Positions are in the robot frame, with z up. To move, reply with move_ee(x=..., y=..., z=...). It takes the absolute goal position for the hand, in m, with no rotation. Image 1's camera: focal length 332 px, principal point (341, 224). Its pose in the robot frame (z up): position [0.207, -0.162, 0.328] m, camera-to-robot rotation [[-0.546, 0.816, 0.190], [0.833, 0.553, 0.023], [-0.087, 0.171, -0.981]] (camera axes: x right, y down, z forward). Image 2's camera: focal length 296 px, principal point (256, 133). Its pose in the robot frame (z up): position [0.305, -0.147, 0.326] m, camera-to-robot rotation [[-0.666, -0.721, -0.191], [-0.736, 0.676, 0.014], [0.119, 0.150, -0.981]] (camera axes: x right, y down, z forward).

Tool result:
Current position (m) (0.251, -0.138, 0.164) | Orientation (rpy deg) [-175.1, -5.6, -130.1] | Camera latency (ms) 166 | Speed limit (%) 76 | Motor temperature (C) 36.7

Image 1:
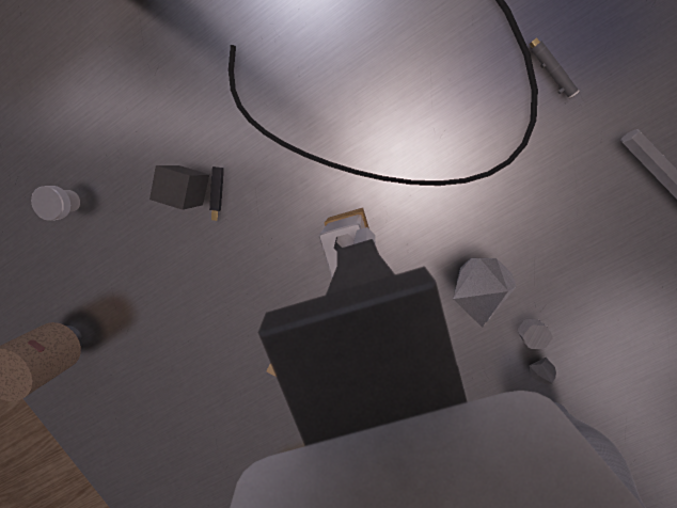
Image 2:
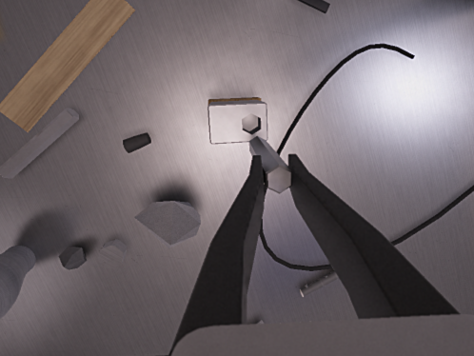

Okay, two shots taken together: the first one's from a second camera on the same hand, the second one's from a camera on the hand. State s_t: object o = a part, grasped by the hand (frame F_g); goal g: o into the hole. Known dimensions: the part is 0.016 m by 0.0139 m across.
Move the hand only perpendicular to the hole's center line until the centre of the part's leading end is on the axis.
move_ee(x=0.266, y=-0.146, z=0.164)
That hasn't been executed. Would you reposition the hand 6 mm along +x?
move_ee(x=0.257, y=-0.138, z=0.164)
